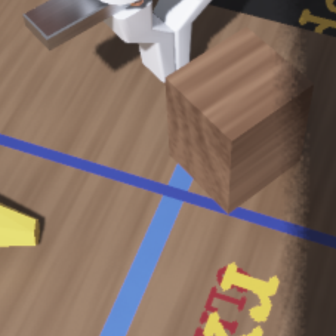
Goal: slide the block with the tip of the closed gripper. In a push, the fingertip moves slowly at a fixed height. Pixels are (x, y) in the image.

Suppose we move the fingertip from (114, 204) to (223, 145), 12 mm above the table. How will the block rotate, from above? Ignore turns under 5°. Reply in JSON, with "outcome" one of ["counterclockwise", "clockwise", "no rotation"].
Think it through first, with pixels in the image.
In the image, it goes mostly right.
The center of mass is at (237, 121). Projected to the push's height, it's at (235, 139).
The push's line passes through the center of mass.
Pushing right, through the center of mass, slides it with almost no turn.
Answer: {"outcome": "no rotation"}
